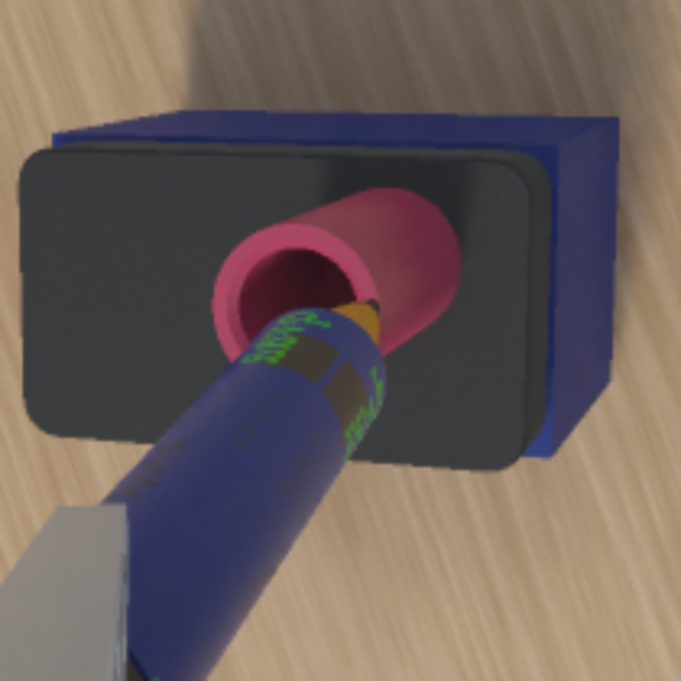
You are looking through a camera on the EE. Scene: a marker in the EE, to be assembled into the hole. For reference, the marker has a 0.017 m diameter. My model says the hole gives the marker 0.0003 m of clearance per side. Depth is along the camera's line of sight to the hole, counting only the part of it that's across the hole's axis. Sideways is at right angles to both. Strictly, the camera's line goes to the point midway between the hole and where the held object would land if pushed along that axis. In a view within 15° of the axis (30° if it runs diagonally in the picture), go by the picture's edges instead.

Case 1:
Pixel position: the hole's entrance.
[294, 311]
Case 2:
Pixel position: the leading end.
[372, 304]
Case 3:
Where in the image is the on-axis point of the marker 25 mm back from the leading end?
[332, 356]
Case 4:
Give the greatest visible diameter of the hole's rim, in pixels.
126
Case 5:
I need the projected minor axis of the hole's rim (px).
117
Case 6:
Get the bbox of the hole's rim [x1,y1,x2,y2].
[236, 248, 355, 372]
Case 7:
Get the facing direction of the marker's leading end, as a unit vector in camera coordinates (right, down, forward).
[0.28, -0.27, 0.92]
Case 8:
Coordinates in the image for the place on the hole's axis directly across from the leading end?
[289, 314]
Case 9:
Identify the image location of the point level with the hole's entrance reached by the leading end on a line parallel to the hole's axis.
[377, 301]
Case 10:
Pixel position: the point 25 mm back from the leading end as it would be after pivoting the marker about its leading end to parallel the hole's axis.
[318, 336]
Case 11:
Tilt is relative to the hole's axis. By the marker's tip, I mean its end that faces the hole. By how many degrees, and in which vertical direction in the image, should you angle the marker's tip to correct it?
6.8° down
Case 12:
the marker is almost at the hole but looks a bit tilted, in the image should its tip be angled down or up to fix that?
its tip should be angled down.
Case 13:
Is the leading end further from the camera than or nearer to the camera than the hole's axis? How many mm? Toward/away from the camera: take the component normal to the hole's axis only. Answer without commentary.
11.2 mm nearer
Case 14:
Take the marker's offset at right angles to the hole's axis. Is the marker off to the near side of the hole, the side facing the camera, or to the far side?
near
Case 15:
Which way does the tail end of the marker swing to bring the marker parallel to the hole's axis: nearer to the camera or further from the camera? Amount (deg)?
0.4 degrees further
